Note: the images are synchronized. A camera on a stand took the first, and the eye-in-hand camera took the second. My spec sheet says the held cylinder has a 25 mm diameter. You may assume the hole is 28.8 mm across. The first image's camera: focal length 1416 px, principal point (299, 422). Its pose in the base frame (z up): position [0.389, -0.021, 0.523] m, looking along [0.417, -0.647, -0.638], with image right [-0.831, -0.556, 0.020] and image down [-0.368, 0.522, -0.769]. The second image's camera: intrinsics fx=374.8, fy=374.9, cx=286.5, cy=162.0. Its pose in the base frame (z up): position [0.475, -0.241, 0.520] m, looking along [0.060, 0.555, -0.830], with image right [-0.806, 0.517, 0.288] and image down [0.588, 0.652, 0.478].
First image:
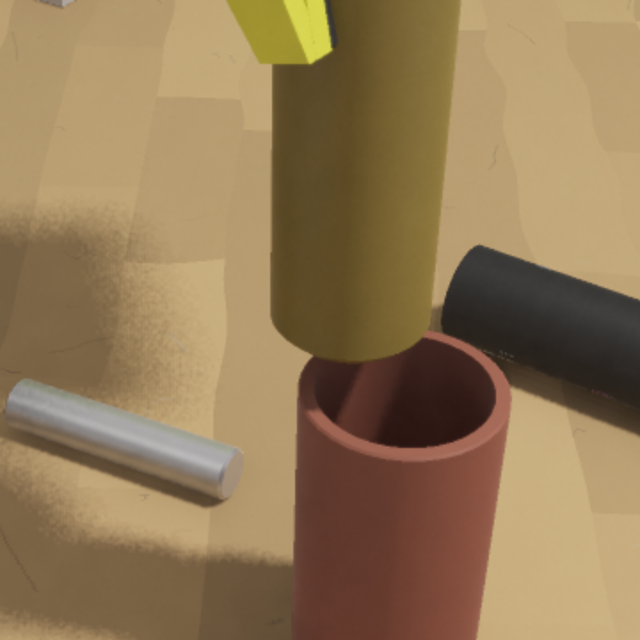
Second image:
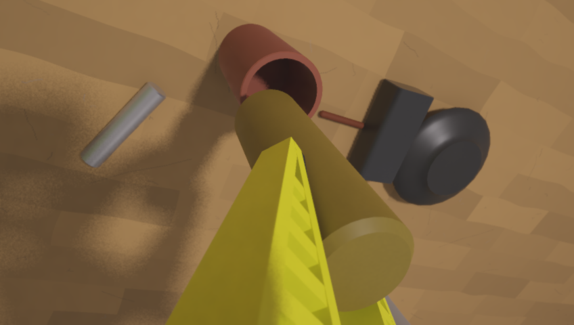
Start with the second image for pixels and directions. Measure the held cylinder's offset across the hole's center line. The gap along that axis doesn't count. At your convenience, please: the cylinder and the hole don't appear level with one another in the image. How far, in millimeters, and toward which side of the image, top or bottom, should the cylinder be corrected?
Toward the top, 5.9 mm
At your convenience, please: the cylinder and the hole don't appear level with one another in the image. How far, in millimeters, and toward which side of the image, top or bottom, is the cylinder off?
Toward the bottom, 5.9 mm
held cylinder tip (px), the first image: (349, 322)
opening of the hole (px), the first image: (404, 388)
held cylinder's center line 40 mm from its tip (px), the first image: (362, 87)
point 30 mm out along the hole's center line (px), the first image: (418, 225)
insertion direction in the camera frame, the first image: [-0.02, 0.77, 0.64]
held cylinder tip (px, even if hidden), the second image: (266, 120)
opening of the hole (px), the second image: (282, 95)
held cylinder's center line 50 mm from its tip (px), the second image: (312, 192)
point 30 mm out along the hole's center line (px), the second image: (308, 125)
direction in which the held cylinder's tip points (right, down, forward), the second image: [-0.29, -0.48, 0.83]
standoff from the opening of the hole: 8.5 mm
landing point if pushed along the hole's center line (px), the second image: (261, 111)
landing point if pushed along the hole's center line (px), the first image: (347, 365)
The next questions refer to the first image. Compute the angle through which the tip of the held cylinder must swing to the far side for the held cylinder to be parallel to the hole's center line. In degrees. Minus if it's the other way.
0
